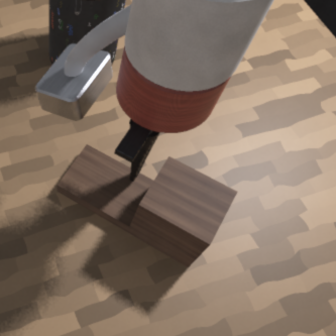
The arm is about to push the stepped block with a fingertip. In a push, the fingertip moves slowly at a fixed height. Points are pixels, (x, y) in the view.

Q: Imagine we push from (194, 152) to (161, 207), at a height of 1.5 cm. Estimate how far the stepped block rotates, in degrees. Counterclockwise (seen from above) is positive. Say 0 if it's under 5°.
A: 0
